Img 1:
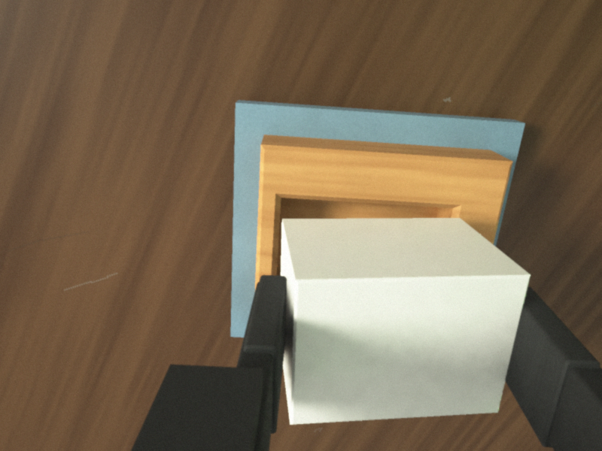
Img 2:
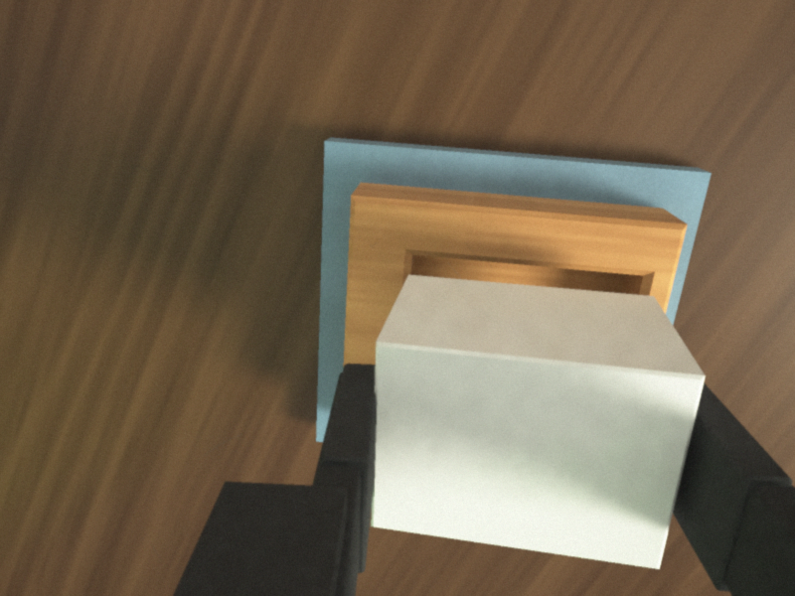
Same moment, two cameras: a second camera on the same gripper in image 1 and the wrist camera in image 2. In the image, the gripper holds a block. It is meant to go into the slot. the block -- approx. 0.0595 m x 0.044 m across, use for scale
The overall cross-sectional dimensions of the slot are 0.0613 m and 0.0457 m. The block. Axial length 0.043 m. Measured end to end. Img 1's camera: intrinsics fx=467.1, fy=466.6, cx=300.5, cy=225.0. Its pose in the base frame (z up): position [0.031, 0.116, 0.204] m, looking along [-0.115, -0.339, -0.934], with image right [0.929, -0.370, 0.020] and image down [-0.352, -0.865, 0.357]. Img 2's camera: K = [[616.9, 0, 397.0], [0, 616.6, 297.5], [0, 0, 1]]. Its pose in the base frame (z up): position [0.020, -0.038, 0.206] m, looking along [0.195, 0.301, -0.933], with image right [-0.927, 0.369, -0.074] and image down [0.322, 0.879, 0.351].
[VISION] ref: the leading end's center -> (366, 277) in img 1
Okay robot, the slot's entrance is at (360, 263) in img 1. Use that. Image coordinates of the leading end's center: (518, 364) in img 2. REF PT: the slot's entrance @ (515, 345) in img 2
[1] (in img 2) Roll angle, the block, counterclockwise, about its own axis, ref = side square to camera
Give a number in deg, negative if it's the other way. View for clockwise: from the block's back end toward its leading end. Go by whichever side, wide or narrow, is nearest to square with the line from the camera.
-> -8
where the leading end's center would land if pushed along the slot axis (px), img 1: (362, 263)
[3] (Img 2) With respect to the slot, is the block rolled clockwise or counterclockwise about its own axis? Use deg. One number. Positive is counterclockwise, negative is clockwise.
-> 2
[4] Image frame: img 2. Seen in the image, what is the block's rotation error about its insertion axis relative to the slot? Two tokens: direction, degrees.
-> anticlockwise 2
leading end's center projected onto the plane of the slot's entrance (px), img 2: (514, 345)
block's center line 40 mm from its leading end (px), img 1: (403, 347)
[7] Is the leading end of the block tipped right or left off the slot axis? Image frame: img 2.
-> right
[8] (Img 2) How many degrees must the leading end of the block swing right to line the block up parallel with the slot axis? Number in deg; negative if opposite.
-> -5
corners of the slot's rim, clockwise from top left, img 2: (412, 257), (645, 278), (611, 427), (399, 406)
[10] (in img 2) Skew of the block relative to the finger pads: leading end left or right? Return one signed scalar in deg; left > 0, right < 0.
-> -8
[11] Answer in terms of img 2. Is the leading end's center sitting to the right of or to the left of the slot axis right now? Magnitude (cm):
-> left, 0.04 cm
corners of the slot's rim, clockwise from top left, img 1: (280, 199), (454, 210), (432, 321), (274, 313)
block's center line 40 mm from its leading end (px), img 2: (521, 452)
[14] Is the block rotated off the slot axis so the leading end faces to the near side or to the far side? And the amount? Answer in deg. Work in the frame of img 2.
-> far side, 2°
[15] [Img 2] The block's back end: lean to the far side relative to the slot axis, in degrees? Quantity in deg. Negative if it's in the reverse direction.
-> -2
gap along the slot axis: 1.11 cm
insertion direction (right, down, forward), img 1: [-0.02, -0.36, 0.93]
